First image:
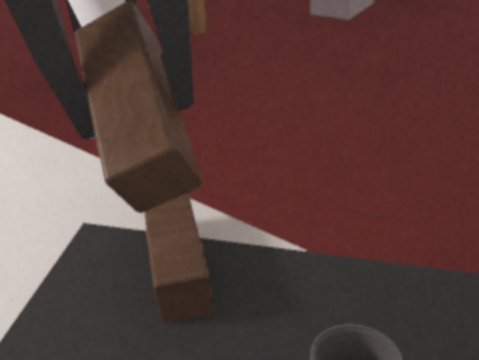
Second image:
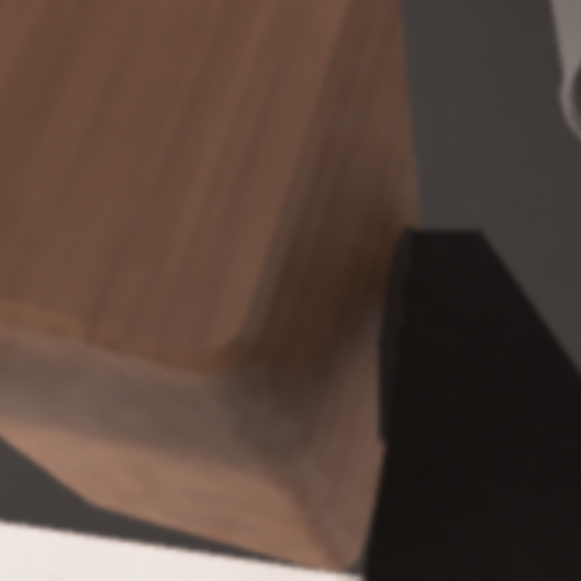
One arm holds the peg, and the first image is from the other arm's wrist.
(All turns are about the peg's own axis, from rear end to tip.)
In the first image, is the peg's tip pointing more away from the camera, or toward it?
toward
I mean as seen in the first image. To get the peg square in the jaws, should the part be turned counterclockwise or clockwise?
clockwise
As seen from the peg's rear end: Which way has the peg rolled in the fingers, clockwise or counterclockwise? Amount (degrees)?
14° clockwise
